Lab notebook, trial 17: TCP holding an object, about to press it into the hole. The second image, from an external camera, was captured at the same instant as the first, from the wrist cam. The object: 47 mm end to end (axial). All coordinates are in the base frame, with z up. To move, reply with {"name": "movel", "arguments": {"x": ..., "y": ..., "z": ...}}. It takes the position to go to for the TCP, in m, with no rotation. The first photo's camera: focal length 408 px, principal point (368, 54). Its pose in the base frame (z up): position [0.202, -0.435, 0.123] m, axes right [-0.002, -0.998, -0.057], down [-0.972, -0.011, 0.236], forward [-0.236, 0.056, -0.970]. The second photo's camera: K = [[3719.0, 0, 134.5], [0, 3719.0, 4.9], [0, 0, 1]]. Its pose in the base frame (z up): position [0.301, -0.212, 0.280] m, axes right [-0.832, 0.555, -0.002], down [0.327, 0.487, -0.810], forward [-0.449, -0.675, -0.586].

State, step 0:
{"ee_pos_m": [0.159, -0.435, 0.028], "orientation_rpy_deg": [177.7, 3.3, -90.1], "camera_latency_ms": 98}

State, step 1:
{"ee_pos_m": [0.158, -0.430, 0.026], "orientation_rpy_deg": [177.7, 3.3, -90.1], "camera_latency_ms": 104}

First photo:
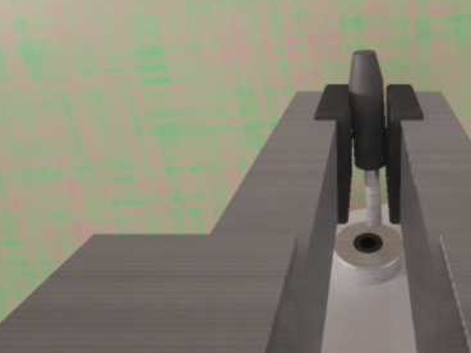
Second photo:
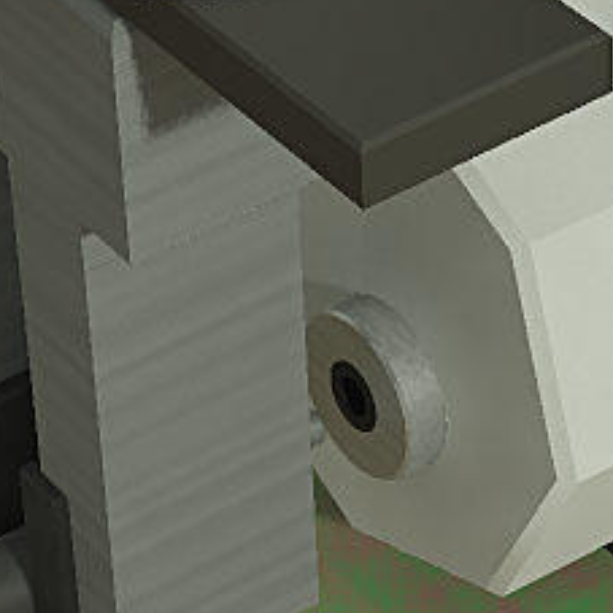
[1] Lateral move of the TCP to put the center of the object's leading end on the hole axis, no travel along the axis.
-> {"name": "movel", "arguments": {"x": 0.158, "y": -0.428, "z": 0.029}}
